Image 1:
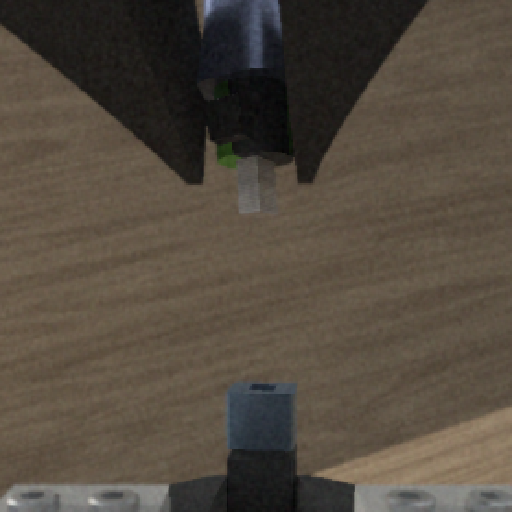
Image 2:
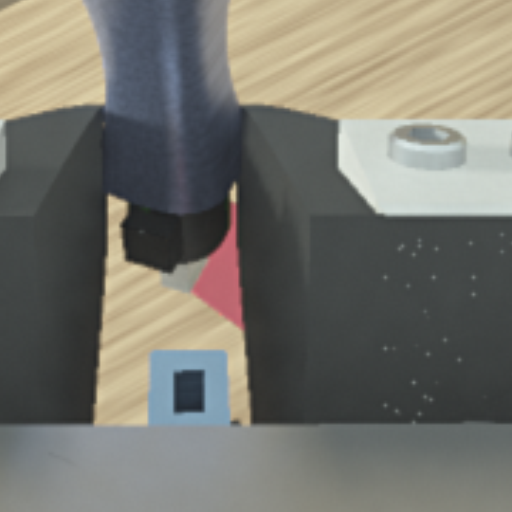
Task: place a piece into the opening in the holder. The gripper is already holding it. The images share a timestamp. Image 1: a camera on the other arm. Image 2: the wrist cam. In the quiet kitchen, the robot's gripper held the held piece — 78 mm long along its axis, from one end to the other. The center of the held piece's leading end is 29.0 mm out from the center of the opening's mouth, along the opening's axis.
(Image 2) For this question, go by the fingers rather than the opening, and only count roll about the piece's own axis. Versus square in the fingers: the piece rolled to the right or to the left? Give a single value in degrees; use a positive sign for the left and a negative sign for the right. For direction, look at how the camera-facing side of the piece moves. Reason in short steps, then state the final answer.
Across its tip, its midline runs from (171,269) to (199,277)
Square in the fingers, that would run from (170,274) to (200,272)
So it's rolled about 24° to the left
=> 24
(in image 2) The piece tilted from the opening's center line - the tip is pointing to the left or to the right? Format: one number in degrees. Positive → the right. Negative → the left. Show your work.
Tip at (185,273)
30 mm back along its center line: (168,88)
If it were straight, that would be at (187,102)
The difference has a component of 19.0 px to the left
At about 9.03 px/mm, that's 19.0 / 9.03 = 2.1 mm
Its tail end leans asin(2.1 / 30) = 4° that way, so its tip points to the right
=> 4
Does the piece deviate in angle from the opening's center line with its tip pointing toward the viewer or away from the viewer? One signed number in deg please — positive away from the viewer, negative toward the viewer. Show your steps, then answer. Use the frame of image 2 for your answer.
If it were straight, the piece would be seen about 38° from end-on
It's seen about 43° from end-on
Its tail end leans 43 - 38 = 5° away from the viewer, so its tip points toward the viewer
=> -5
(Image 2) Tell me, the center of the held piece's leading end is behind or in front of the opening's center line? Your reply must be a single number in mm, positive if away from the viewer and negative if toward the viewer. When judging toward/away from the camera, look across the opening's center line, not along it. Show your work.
Image 2: tip at (185,273), opening at (188,391)
Image 1: tip at (258,214), opening at (263,387)
Let g be the gap along the axis, d the offset away from image 2's camera, and s the offset to the right in image 2
s ≈ -0.6 mm
In image 2 it looks 14.3 mm out along the axis: 0.54 g + 0.84 d = 14.3
In image 1 it looks 28.5 mm out along the axis: 0.99 g + 0.14 d - 0.02 s = 28.5
Solving: g = 29.0 mm, d = -1.6 mm
=> -1.6
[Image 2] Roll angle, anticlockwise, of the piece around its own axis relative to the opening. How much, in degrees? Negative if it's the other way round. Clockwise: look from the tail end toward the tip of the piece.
-24
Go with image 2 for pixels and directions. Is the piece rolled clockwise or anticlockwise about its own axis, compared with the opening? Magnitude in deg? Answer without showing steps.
24° clockwise
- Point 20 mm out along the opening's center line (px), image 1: (263,270)
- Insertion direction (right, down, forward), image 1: [0.00, 0.98, 0.20]
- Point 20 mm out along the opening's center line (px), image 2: (190,306)
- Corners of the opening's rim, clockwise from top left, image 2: (172,370), (204,370), (205,413), (172,413)
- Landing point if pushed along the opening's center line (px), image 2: (184,400)
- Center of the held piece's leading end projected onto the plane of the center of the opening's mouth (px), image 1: (258,388)
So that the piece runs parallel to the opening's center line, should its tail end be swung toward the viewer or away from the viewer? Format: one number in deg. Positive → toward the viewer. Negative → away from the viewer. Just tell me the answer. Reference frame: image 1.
5
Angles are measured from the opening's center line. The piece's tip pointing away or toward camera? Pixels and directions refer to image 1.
toward
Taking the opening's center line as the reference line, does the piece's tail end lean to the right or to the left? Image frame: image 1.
Left
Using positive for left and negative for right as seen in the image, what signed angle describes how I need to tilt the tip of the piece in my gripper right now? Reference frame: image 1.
3°
